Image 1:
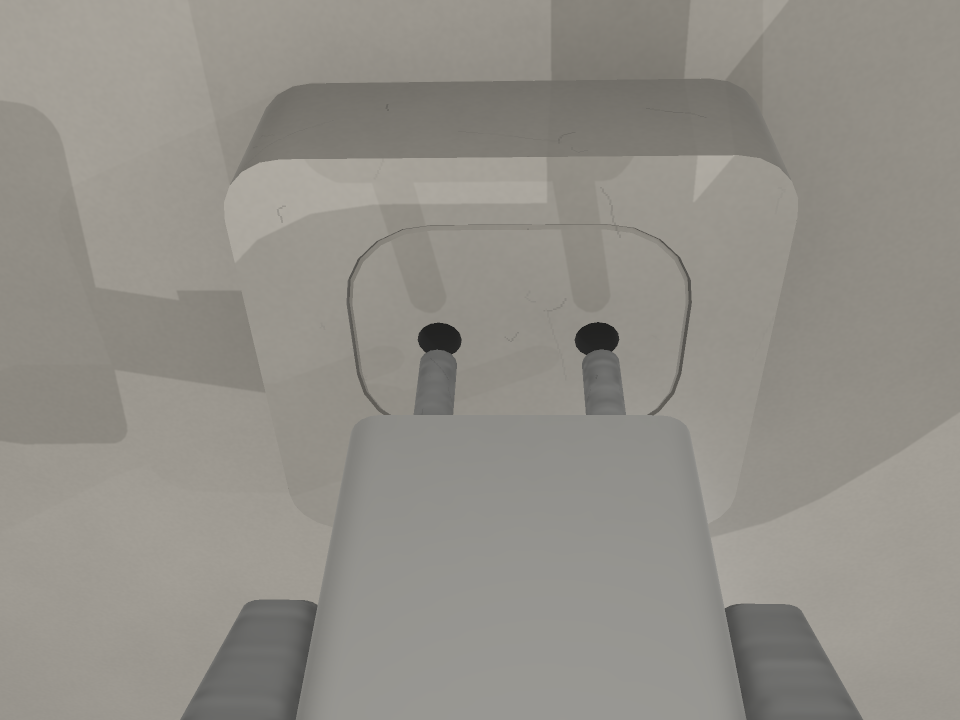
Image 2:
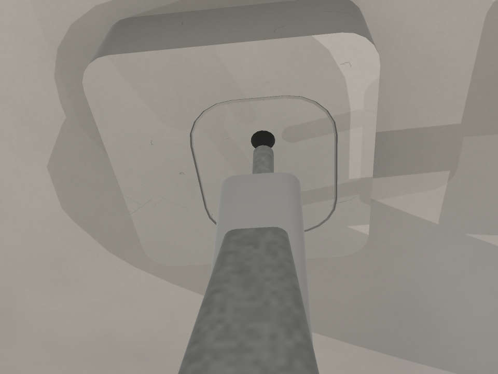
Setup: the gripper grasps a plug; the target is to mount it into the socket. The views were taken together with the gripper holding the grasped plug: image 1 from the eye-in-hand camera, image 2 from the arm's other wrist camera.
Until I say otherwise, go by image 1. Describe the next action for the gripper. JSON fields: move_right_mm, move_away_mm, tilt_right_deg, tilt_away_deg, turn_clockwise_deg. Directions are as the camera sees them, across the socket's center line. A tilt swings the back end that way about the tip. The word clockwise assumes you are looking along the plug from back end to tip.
{"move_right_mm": -0.1, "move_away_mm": 0.1, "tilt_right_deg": 0, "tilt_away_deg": 0, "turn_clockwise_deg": 0}
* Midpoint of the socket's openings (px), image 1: (518, 339)
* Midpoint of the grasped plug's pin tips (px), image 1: (519, 361)
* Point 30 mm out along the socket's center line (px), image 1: (518, 534)
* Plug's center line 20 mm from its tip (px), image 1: (519, 489)
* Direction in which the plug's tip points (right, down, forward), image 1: [0.03, -0.65, 0.76]
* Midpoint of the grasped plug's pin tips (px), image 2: (267, 186)
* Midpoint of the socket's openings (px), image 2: (266, 174)
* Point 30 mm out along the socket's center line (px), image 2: (267, 275)
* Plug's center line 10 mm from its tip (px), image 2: (267, 216)
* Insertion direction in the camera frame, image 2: [0.02, -0.65, 0.76]
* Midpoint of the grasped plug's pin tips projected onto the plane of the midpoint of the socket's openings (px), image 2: (267, 174)
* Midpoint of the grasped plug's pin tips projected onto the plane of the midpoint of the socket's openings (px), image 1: (519, 339)
